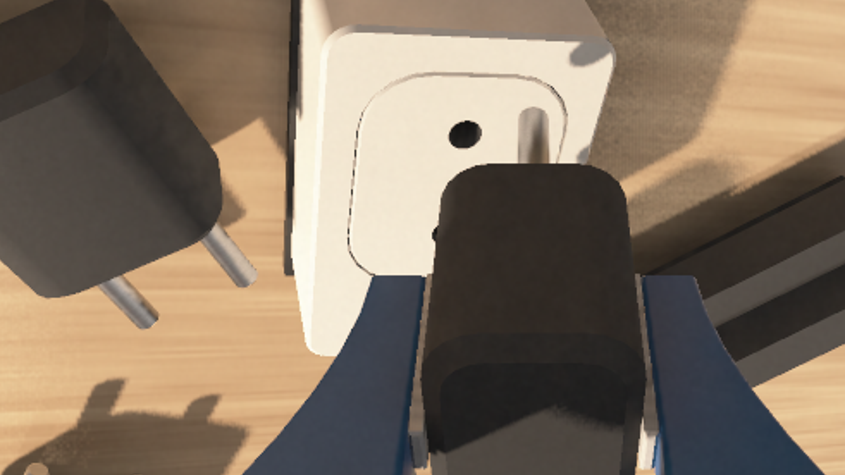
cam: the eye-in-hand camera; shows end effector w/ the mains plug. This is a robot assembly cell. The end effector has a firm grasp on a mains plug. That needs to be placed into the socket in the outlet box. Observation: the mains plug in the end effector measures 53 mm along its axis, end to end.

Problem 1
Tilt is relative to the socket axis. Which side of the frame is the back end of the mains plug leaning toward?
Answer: Left

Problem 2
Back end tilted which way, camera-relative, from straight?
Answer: Toward the camera.

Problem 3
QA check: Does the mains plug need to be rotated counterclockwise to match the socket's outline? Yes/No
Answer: No

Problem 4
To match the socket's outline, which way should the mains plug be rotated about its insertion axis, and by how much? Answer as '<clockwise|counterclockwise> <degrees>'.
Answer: clockwise 11

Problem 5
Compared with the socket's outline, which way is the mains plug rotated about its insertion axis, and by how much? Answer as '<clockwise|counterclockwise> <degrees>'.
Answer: counterclockwise 11

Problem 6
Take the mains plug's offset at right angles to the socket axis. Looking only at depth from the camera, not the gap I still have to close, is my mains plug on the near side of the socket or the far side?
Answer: It's on the near side.

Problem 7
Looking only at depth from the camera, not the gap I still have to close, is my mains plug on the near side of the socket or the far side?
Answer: It's on the near side.

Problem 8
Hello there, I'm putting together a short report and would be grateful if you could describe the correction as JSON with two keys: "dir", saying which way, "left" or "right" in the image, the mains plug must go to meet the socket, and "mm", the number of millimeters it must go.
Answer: {"dir": "left", "mm": 11.6}

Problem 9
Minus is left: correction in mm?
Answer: -11.6 mm

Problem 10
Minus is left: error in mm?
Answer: 11.6 mm
